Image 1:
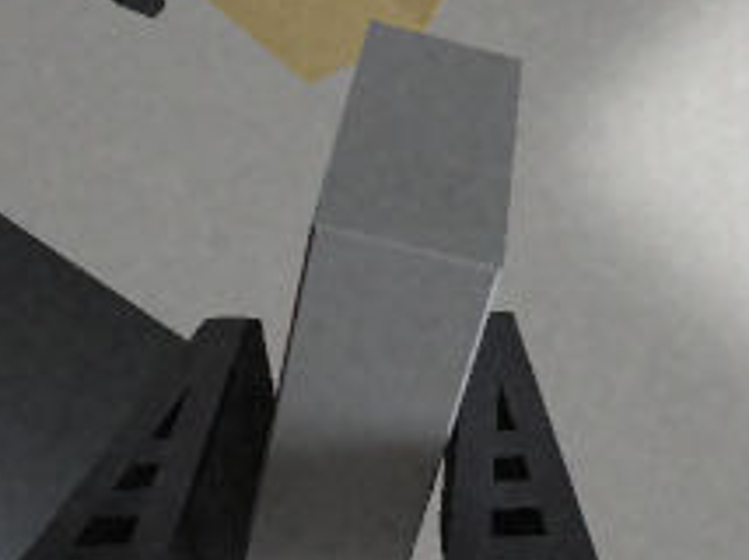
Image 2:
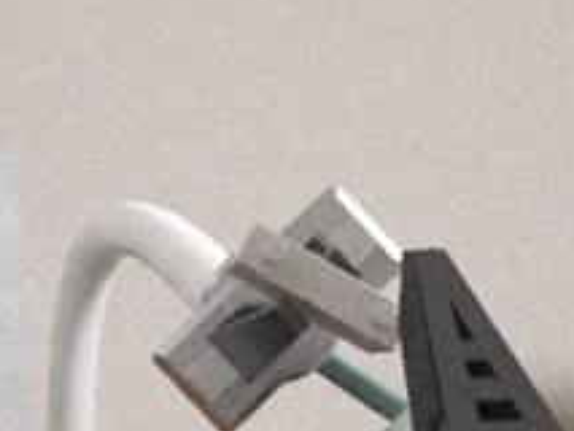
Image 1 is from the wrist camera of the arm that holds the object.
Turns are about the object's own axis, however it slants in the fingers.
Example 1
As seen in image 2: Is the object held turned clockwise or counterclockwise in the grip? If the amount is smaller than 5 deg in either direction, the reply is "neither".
counterclockwise

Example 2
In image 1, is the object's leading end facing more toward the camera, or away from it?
away
